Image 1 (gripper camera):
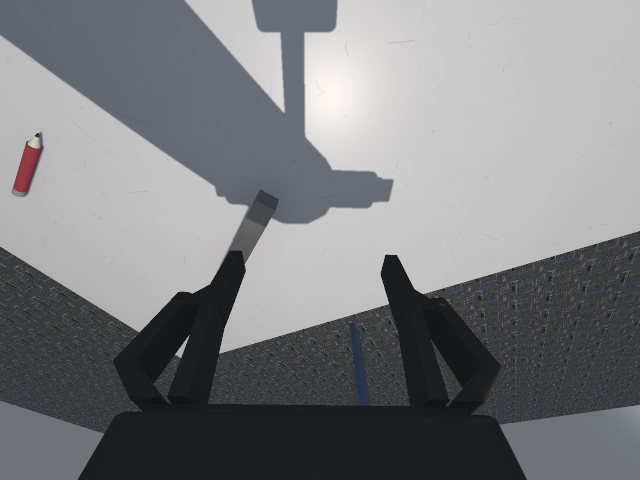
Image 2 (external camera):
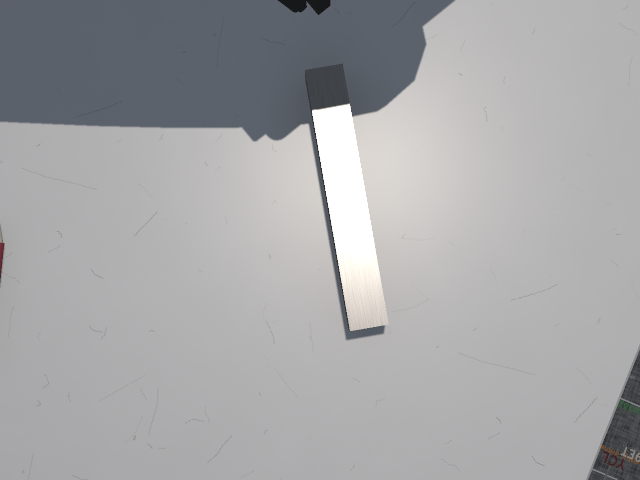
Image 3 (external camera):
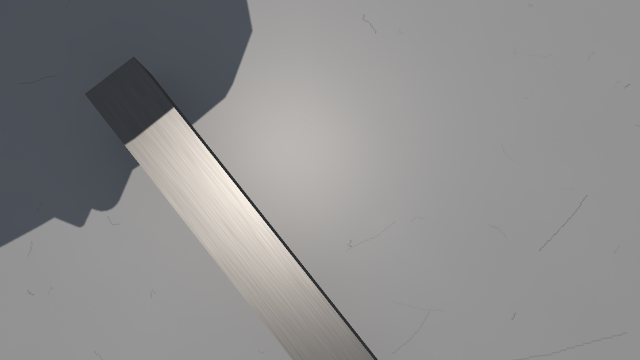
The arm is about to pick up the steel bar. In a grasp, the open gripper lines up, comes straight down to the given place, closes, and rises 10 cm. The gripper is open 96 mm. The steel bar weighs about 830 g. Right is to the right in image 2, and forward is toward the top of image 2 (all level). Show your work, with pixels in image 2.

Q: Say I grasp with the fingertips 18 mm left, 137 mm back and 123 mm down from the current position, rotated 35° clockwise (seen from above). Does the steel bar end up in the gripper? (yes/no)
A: Open fingertips: (273, 226) and (424, 216)
Their height above the table: 7 mm
Way in: clear.
The fingers overlap it by 20 mm from their tips.
Width at the pads: 25 mm
Once gripped, the pads press on it about 5° from head-on.
Weight: about 830 g
Center of mass: (345, 198), 14 mm horizontally from the middle of where it's gripped
The pads can hold that.
Answer: yes
